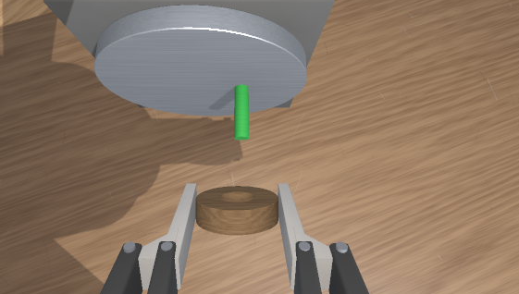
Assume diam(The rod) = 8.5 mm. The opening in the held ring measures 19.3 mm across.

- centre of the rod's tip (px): [241, 138]
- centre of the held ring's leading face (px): [237, 196]
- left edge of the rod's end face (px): [234, 138]
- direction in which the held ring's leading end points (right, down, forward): [0.00, -1.00, -0.04]
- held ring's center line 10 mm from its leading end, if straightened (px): [237, 215]
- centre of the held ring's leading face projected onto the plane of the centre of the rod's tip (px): [237, 139]

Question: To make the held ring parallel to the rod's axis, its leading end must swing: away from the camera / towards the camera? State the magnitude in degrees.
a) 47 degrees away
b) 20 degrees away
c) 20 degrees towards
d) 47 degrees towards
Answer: b

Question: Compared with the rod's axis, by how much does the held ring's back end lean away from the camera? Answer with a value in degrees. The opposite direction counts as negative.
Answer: +20

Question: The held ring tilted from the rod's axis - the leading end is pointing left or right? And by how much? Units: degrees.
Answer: 0 degrees

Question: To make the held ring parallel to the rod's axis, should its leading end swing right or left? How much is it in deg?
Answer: 0 degrees

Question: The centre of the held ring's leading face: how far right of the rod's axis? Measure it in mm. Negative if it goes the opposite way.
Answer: -2.3

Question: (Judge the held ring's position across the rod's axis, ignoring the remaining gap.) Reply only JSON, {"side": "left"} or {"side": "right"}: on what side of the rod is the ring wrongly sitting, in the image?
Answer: {"side": "left"}

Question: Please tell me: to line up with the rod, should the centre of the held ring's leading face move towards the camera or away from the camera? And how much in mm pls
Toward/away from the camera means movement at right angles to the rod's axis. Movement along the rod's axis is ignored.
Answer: Hard to tell from this view: probably between 5.0 mm towards and 5.0 mm away. I'd look again from closer, or from another side.
